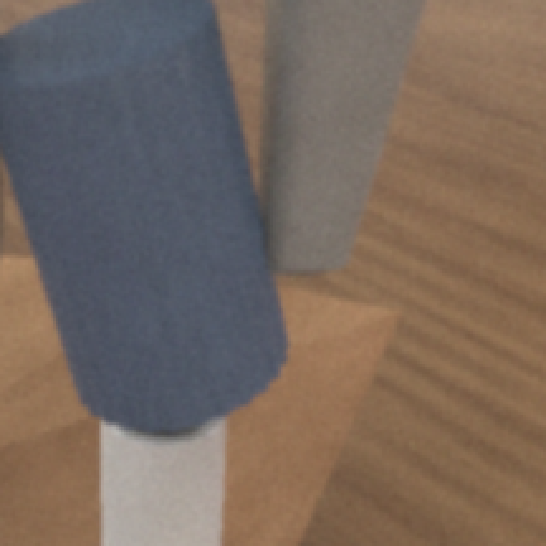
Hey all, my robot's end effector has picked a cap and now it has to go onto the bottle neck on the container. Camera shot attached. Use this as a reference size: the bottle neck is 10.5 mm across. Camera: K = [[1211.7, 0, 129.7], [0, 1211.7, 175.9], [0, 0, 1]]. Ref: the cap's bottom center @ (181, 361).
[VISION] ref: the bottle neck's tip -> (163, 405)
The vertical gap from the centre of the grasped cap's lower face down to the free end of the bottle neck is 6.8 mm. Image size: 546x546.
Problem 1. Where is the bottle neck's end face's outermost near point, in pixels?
(162, 445)
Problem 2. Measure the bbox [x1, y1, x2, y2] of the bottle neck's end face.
[100, 368, 226, 445]
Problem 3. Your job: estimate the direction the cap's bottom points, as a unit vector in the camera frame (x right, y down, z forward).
[0.23, 0.88, 0.42]
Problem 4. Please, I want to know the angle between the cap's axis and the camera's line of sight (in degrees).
56
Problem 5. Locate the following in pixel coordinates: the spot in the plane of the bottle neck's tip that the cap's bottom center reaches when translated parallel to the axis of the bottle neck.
(179, 431)
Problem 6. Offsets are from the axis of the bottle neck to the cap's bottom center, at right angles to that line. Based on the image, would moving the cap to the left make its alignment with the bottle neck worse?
No
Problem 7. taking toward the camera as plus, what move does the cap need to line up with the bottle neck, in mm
-3 mm
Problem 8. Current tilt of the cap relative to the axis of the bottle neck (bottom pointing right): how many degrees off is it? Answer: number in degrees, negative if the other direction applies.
14
